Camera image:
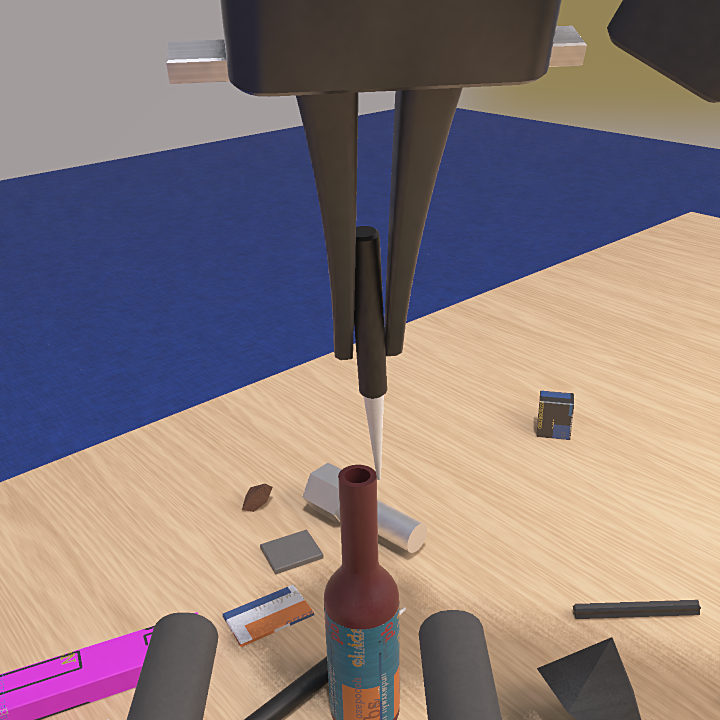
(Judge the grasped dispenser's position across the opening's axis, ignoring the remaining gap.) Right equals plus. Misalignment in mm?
8.1 mm
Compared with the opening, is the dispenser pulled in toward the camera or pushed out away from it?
Pulled in
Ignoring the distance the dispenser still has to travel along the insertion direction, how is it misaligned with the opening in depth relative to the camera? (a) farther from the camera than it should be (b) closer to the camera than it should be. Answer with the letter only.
b
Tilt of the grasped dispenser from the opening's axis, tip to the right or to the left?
Right
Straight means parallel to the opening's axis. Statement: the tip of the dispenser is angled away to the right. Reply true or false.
true
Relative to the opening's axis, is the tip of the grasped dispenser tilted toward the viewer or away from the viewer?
Away
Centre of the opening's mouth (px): (357, 475)
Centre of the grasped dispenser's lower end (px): (378, 478)
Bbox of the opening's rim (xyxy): [344, 468, 370, 483]
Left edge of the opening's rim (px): (344, 475)
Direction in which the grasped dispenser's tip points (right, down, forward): [0.06, 0.82, 0.57]
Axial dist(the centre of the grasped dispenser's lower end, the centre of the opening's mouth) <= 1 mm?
Yes
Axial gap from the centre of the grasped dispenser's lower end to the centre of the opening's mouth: 0.3 mm
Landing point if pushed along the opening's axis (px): (378, 479)
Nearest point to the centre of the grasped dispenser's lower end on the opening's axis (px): (357, 474)
